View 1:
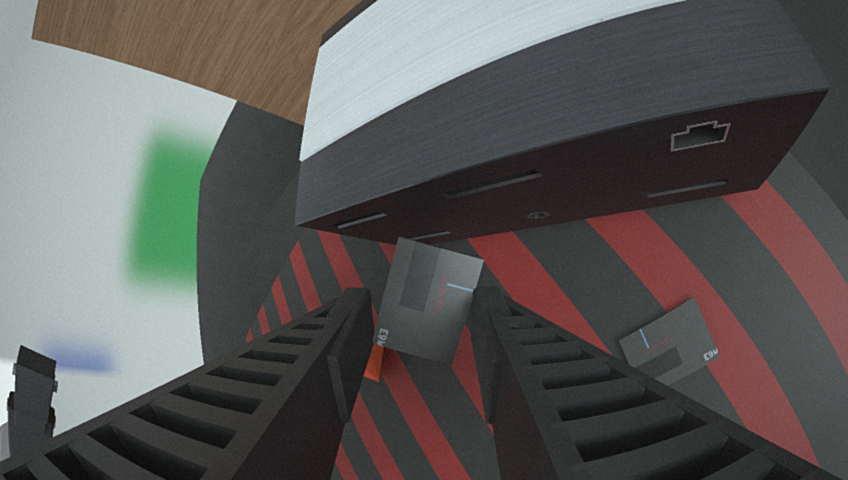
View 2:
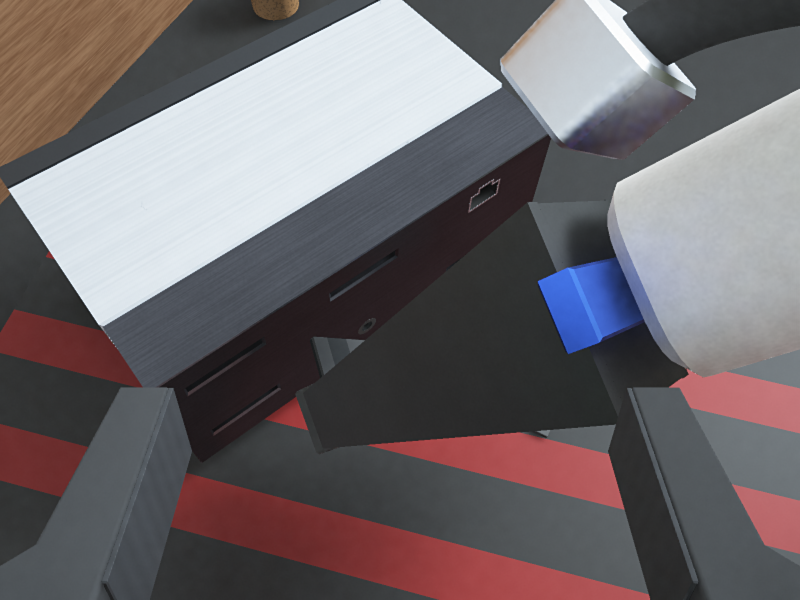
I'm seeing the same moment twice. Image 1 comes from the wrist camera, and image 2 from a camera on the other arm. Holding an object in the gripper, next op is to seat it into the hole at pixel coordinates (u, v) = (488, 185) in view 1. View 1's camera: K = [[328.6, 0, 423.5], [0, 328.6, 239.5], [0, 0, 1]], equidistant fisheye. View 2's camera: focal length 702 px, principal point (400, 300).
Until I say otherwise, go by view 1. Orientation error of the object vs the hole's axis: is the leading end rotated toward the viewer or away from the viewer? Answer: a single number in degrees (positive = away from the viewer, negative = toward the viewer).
-13

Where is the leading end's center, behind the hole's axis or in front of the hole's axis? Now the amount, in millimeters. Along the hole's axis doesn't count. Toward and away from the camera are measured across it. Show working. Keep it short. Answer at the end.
View 1: leading end at (441, 247), hole at (488, 185)
View 2: leading end at (344, 340), hole at (364, 274)
Let g be the gap along the axis, d the offset away from view 1's camera, and s the offset to the right in view 1
s ≈ -12.7 mm
In view 1 it looks 16.0 mm out along the axis: 0.94 g + 0.35 d + 0.03 s = 16.0
In view 2 it looks -18.0 mm across the axis (right is positive): -0.79 d + 0.62 s = -18.0
Solving: g = 12.7 mm, d = 12.8 mm
=> 12.8 mm behind

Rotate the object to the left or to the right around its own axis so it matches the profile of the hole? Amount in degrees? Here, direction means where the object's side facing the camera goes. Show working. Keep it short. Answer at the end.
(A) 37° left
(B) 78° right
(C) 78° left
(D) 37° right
Across its leading end, its midline runs from (399, 236) to (483, 259)
Matched to the hole, that would run from (410, 237) to (477, 259)
So it's rolled about 37° to the right
=> A

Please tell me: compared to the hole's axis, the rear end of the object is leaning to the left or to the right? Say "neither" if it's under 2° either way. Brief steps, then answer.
Leading end at (441, 247)
30 mm back along its center line: (413, 347)
If it were straight, that would be at (443, 358)
The difference has a component of 32.1 px to the left
At about 3.58 px/mm, that's 32.1 / 3.58 = 9.0 mm
Its rear end leans asin(9.0 / 30) = 17° that way, so its leading end points to the right
=> Left

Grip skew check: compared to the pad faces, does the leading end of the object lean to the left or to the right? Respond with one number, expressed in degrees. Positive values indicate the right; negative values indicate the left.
+16

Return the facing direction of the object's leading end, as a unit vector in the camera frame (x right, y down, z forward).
[0.26, -0.96, -0.06]

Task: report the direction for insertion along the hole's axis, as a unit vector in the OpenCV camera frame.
[-0.01, -0.98, 0.20]

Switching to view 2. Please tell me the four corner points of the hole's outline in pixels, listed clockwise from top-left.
(331, 293), (396, 250), (396, 256), (332, 299)

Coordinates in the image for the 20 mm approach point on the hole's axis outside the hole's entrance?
(404, 319)

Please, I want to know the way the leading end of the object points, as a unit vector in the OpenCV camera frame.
[-0.30, -0.84, 0.45]

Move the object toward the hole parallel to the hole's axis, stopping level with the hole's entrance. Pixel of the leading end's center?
(319, 311)

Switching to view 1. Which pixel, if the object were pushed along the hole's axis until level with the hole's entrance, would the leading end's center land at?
(440, 203)

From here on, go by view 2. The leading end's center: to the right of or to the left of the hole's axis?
Left

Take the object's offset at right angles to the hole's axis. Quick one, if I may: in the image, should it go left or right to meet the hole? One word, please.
right
